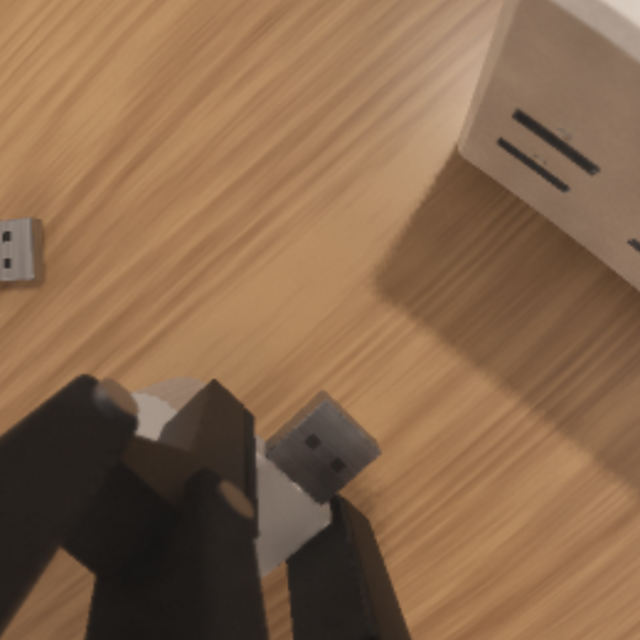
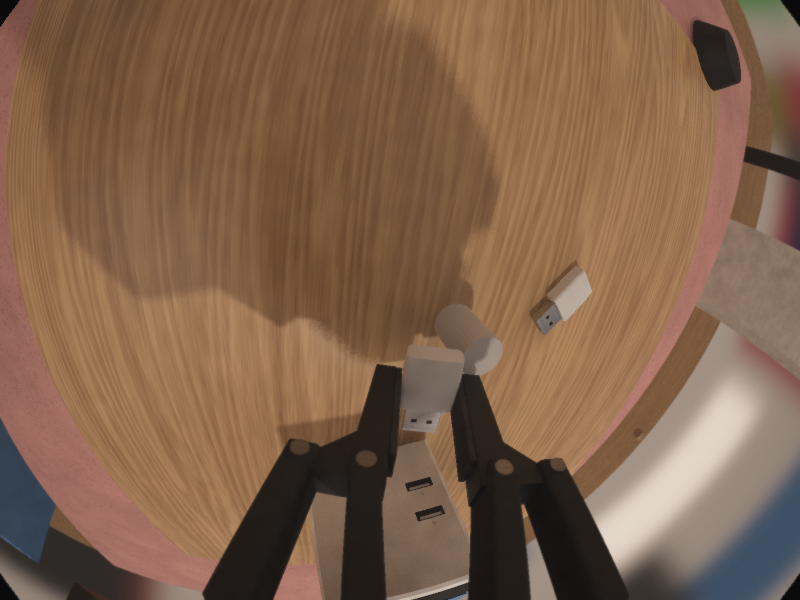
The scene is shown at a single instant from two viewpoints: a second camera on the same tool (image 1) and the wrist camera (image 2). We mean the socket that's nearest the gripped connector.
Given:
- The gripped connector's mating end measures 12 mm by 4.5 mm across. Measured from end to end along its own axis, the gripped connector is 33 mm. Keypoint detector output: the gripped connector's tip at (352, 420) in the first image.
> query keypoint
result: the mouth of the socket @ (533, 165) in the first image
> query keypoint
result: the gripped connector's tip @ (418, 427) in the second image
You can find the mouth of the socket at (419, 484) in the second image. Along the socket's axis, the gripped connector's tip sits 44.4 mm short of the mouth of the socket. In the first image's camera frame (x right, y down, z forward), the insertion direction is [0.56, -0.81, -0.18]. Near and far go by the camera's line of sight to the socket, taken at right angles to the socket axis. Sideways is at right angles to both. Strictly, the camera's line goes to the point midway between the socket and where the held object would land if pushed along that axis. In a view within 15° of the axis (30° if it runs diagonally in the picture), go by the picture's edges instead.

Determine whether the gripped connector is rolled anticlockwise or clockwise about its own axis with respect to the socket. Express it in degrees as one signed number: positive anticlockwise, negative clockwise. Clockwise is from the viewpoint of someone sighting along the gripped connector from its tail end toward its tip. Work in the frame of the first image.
-18

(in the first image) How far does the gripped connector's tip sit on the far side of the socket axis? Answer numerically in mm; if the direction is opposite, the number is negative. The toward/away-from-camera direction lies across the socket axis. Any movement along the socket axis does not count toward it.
0

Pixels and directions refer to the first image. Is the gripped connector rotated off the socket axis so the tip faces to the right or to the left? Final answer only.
right
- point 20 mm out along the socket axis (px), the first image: (454, 280)
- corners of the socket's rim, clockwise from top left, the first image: (499, 136), (572, 189), (564, 193), (495, 143)
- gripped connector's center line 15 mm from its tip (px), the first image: (277, 488)
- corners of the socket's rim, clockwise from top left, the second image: (404, 483), (430, 476), (433, 484), (407, 491)
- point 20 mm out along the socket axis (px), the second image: (419, 462)
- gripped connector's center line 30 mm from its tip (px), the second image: (434, 361)
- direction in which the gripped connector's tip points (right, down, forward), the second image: [-0.12, 0.90, 0.41]
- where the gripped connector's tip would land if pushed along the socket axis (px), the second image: (418, 484)
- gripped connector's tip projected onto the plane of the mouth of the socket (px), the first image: (534, 166)
